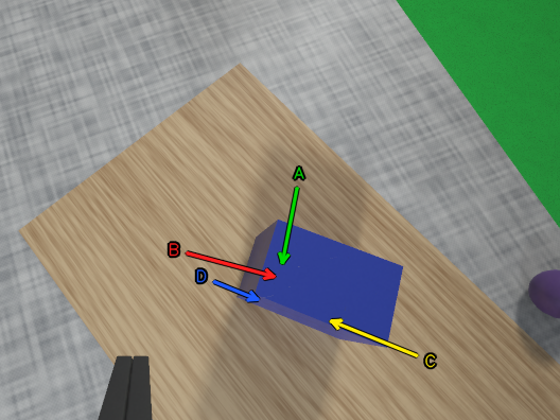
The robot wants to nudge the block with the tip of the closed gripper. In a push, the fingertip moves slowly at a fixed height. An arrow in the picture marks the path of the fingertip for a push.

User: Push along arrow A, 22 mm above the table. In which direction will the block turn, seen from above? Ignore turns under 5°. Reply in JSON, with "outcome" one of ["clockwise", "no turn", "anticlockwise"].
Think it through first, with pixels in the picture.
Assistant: The push goes from (297, 188) to (282, 262).
In the picture, it goes mostly down.
The center of mass is at (310, 283).
The push's line passes left of the center of mass.
Pushing down, left of the center of mass, turns it counterclockwise.
Answer: {"outcome": "anticlockwise"}
